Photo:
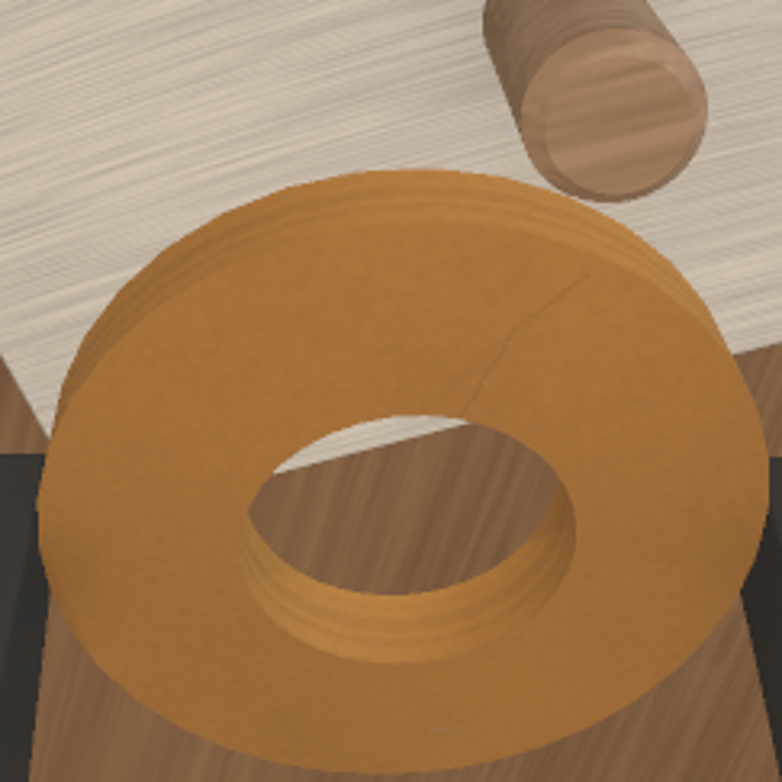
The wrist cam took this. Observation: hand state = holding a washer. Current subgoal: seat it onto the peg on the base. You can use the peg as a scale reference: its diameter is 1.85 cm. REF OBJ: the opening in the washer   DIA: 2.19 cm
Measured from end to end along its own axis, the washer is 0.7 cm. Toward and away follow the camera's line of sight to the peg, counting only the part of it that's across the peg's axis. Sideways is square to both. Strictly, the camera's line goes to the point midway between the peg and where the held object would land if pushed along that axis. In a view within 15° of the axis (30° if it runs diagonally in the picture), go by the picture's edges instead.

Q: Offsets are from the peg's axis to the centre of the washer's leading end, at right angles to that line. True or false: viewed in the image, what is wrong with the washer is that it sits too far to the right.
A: False

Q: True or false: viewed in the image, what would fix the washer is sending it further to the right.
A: True

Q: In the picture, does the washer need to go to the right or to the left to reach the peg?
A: It needs to go to the right.
